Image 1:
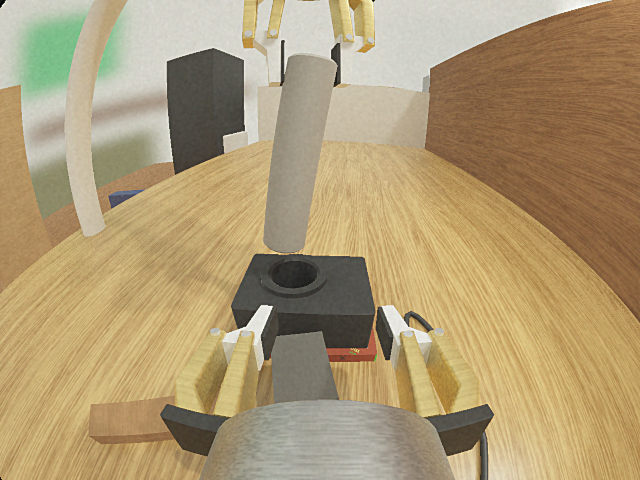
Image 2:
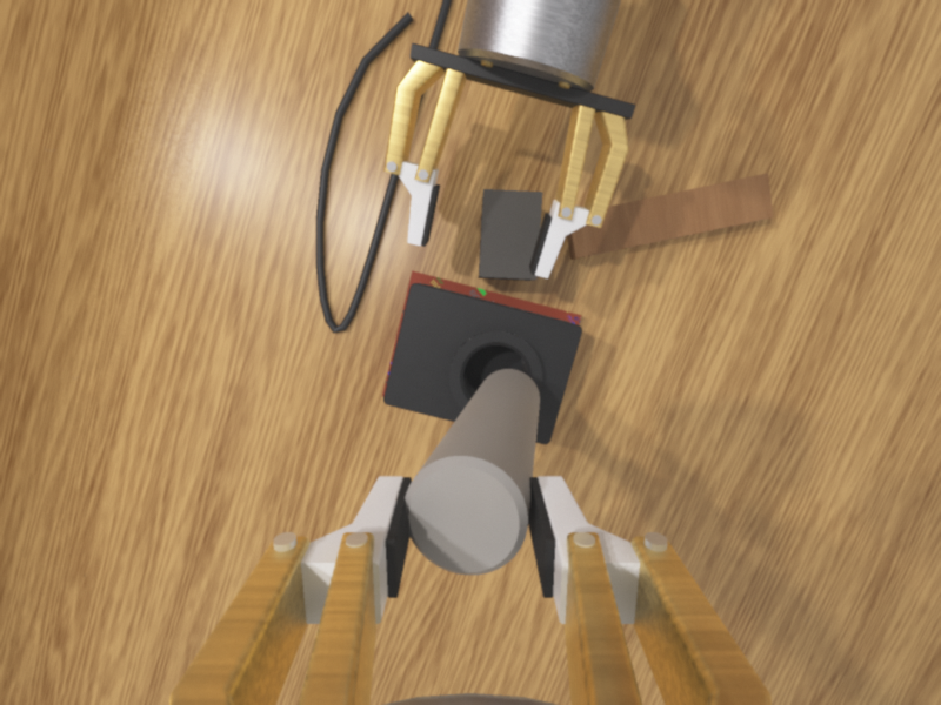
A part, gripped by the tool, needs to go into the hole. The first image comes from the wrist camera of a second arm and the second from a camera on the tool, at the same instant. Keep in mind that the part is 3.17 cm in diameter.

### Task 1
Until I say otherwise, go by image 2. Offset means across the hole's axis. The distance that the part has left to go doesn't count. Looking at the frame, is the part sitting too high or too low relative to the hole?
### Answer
Too low
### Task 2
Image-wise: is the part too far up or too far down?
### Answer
Too far down
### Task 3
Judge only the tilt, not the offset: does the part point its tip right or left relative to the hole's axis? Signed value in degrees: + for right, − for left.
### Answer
9.4
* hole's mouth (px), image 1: (293, 271)
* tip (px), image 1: (283, 244)
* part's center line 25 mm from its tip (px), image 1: (287, 213)
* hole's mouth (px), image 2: (495, 377)
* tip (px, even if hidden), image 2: (509, 398)
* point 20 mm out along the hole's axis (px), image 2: (497, 385)
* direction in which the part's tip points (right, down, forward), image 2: [0.17, -0.13, 0.98]
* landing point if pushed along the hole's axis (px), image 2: (506, 389)
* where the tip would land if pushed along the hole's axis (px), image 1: (285, 267)
